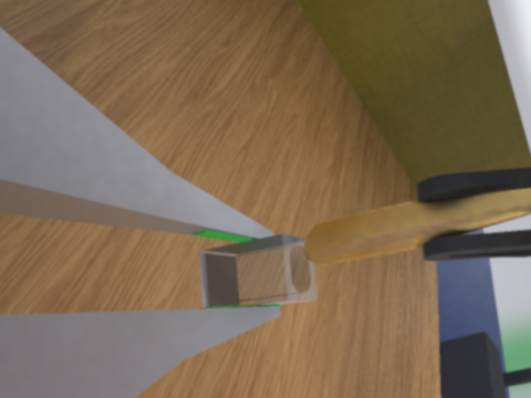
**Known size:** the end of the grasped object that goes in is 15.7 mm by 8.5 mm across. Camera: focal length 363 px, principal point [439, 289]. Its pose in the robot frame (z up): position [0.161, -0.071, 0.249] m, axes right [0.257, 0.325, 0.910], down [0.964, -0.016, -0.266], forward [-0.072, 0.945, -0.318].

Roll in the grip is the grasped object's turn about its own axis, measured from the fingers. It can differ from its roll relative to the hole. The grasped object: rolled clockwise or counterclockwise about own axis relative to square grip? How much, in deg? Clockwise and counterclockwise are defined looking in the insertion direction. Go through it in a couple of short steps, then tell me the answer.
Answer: Across its leading end, its midline runs from [306, 257] to [312, 234]
Square in the fingers, that would run from [311, 259] to [308, 232]
So it's rolled about 26° clockwise
=> Clockwise, 26 degrees
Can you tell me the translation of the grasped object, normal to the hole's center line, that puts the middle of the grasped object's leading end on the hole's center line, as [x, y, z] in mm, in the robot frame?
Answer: [6.7, 1.8, -1.0]
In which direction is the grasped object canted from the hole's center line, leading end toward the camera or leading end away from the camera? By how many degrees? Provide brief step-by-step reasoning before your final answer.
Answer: If it were straight, the grasped object would be seen about 53° from end-on
It's seen about 52° from end-on
Its back end leans 53 - 52 = 1° toward the camera, so its leading end points away from the camera
=> Away, 1 degree
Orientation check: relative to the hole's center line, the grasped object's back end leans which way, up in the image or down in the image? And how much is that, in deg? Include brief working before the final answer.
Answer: Leading end at [309, 245]
50 mm back along its center line: [449, 217]
If it were straight, that would be at [450, 219]
The difference has a component of 1.8 px up in the image
At about 3.49 px/mm, that's 1.8 / 3.49 = 0.5 mm
Its back end leans asin(0.5 / 50) = 1° that way, so its leading end points down in the image
=> Up, 1 degree
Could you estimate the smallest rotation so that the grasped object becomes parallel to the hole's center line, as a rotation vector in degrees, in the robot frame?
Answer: [-1, 0, 0]
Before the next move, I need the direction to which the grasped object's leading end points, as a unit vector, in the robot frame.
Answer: [-0.15, 0.02, -0.99]
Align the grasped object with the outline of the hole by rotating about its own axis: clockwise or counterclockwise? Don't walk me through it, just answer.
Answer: Counterclockwise
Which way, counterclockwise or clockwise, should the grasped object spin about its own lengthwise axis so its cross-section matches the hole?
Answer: Counterclockwise
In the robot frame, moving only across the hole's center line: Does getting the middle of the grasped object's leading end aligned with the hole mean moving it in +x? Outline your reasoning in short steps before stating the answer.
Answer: Move down in the image ≈ 7.0 mm, along [0.97, 0.18, -0.15]
Move away from the camera ≈ 0.6 mm, along [-0.18, 0.98, 0.03]
x: 7.0 × 0.97 + 0.6 × -0.18 = 6.7 mm
=> Yes
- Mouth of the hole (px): [300, 268]
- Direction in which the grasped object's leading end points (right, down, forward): [-0.93, 0.12, 0.35]
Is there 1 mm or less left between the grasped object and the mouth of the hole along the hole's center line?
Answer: No
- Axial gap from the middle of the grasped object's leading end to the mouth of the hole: 6.2 mm
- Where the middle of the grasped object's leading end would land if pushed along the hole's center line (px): [294, 248]
